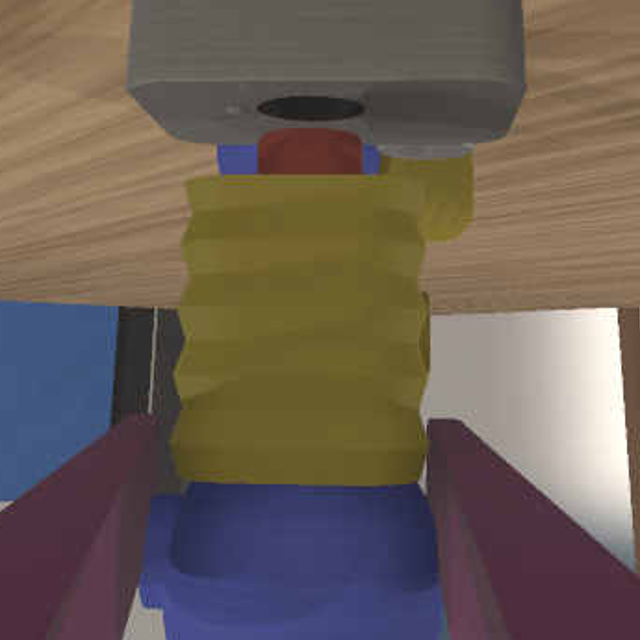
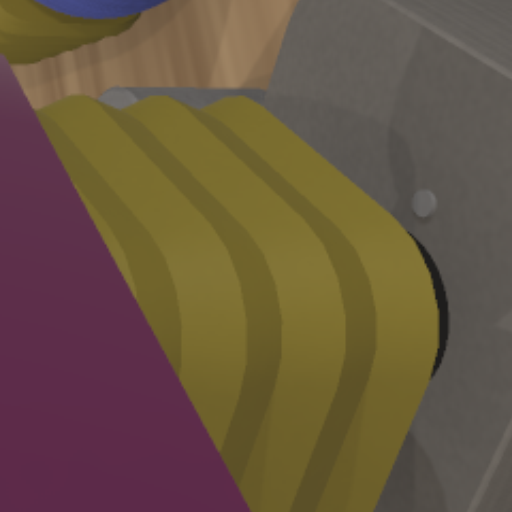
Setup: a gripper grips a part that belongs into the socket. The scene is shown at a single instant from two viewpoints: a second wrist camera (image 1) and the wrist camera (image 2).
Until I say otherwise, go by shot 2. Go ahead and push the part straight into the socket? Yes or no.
Yes. It's lined up and straight, so slide it straight in.
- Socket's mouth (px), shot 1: (311,109)
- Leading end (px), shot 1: (310,138)
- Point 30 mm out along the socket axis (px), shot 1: (306,366)
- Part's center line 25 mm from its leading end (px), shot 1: (307,353)
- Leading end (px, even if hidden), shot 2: (346,313)
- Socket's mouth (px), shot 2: (384,309)
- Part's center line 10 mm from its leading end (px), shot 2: (232,319)
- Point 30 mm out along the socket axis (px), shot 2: (26,329)
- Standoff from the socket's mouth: 3.7 mm
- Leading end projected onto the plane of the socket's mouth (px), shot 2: (386,310)
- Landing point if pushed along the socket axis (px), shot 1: (311,108)
